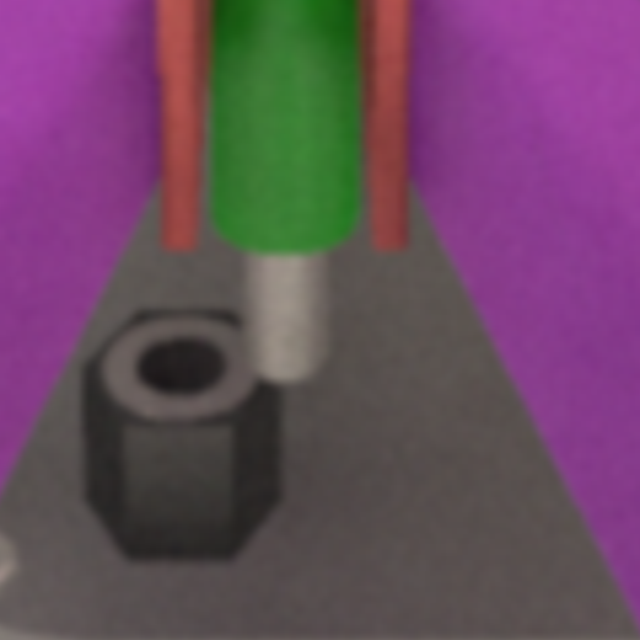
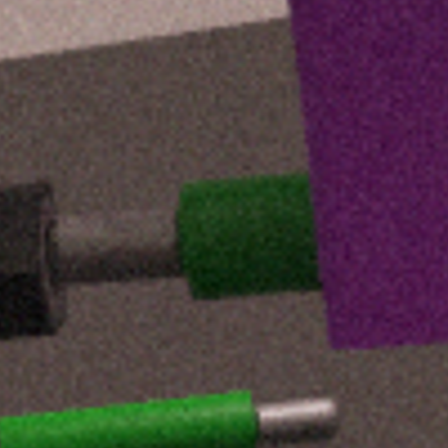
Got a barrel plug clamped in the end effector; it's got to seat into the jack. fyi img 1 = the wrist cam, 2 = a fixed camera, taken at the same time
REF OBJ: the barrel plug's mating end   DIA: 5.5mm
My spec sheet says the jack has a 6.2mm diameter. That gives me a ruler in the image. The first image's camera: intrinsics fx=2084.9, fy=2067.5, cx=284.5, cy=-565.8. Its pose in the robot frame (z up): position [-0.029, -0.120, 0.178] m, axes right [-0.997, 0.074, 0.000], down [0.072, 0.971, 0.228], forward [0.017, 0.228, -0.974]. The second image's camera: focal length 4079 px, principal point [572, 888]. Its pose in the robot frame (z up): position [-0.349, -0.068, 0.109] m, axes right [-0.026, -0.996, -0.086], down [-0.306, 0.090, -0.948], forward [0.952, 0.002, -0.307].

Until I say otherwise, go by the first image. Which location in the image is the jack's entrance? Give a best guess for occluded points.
[181, 366]

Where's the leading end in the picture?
[285, 361]

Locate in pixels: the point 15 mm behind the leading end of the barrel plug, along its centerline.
[285, 156]

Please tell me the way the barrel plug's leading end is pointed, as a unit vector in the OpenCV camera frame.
[0.00, 0.97, 0.23]

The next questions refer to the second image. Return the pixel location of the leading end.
[53, 252]

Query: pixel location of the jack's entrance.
[52, 258]

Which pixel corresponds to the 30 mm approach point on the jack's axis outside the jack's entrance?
[417, 229]

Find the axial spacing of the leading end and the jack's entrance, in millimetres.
1

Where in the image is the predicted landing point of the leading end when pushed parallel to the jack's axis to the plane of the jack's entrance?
[35, 253]

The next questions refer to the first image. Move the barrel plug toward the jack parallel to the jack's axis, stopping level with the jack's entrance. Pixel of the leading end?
[285, 381]

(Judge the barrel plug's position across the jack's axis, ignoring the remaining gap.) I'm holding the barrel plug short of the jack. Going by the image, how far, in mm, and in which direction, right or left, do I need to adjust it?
7 mm, left

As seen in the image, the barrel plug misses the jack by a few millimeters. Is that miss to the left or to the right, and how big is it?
To the right, 7 mm

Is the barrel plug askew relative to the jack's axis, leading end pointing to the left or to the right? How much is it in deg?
0°

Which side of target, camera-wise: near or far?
Near.
